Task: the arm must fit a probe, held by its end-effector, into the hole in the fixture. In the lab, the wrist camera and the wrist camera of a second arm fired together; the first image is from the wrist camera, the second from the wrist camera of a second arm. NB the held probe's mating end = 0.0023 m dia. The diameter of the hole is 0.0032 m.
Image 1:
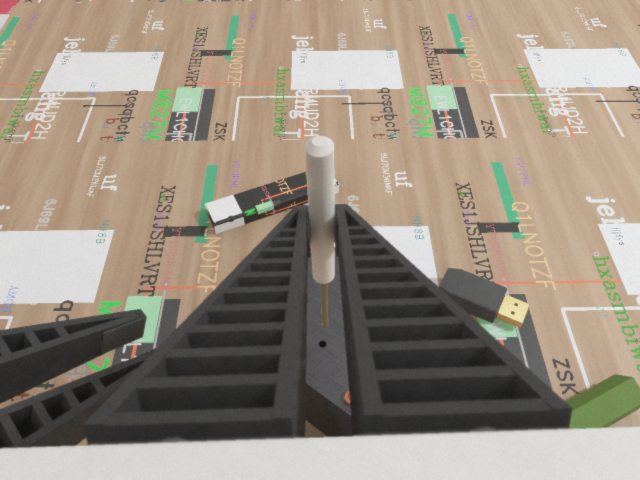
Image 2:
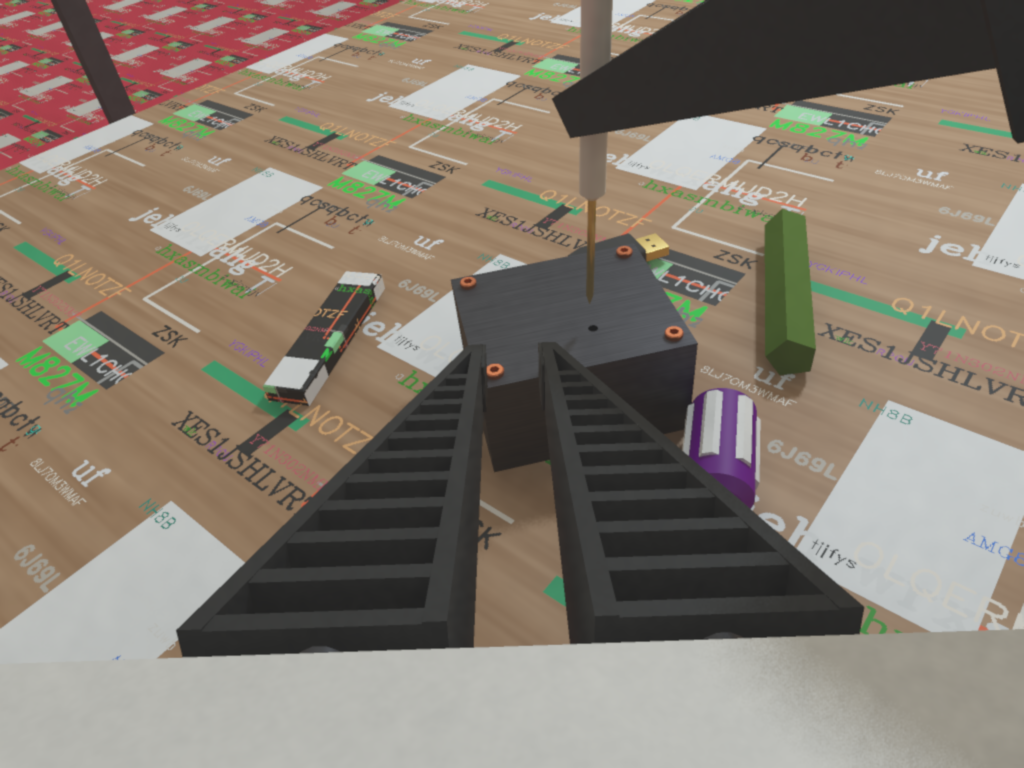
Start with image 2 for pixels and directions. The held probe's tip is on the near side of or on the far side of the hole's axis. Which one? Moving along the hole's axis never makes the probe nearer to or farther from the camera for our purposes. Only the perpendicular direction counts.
far side

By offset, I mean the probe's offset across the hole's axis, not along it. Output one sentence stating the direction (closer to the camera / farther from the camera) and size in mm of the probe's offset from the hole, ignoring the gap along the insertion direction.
The probe is 2.0 mm farther from the camera.

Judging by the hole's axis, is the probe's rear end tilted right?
yes

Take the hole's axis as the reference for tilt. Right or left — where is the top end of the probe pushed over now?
It is pushed over to the right.

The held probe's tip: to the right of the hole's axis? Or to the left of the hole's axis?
left

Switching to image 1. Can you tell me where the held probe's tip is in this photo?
x=325, y=329

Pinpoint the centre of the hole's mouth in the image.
x=322, y=344

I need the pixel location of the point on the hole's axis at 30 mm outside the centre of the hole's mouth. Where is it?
x=322, y=301

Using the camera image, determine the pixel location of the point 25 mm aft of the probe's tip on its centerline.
x=324, y=296

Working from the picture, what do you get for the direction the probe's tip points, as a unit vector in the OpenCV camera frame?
[0.02, 0.59, 0.81]

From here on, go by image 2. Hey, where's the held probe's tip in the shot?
x=589, y=303

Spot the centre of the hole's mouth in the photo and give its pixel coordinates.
x=593, y=328

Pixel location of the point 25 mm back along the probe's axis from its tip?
x=591, y=235

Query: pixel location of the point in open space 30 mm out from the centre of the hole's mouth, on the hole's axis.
x=591, y=246

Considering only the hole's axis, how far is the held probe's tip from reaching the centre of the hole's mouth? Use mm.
8.2 mm

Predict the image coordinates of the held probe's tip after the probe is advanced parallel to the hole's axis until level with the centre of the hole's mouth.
x=590, y=324

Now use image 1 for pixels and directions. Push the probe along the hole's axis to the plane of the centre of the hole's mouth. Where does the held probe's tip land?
x=325, y=339

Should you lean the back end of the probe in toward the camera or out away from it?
away

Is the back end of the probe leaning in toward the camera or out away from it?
toward
